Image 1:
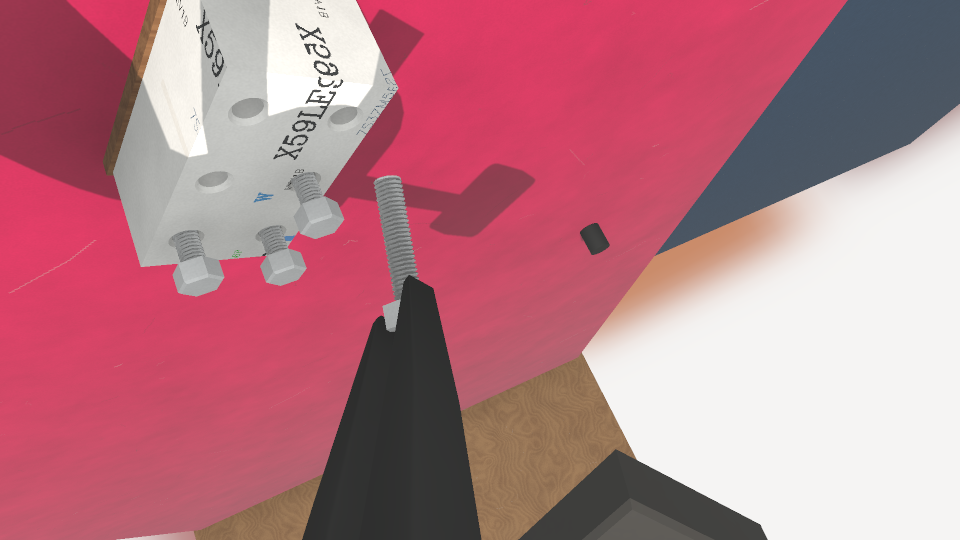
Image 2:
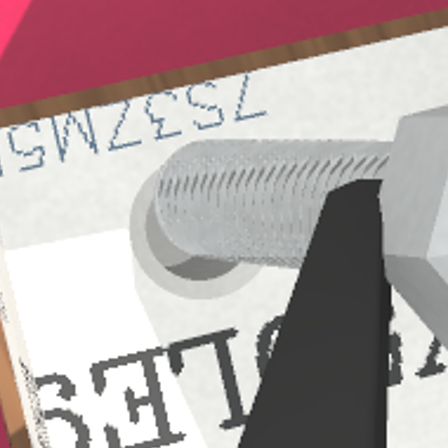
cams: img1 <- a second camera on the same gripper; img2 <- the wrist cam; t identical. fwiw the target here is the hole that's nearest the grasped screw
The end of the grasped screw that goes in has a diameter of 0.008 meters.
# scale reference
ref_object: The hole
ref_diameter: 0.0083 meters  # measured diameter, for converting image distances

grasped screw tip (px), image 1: (387, 179)
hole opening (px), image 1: (345, 119)
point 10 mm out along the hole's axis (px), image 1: (357, 146)
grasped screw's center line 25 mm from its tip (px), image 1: (402, 265)
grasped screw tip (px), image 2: (207, 198)
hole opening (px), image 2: (202, 226)
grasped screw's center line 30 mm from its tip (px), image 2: (432, 214)
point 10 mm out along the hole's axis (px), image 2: (221, 230)
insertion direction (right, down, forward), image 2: [-0.25, 0.00, 0.97]
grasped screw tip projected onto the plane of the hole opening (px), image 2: (164, 193)
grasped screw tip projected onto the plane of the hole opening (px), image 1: (357, 114)

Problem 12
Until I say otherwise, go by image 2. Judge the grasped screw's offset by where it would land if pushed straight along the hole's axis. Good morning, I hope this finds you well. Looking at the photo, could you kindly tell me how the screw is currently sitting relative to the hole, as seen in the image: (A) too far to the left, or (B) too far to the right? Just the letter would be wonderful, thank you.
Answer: A

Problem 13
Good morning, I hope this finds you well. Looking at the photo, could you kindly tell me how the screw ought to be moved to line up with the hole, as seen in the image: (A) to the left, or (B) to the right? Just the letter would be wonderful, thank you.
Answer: B

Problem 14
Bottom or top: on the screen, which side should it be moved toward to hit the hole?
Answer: bottom

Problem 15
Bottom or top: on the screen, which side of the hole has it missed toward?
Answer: top

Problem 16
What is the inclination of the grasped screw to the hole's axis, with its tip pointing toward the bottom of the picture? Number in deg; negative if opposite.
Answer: -1
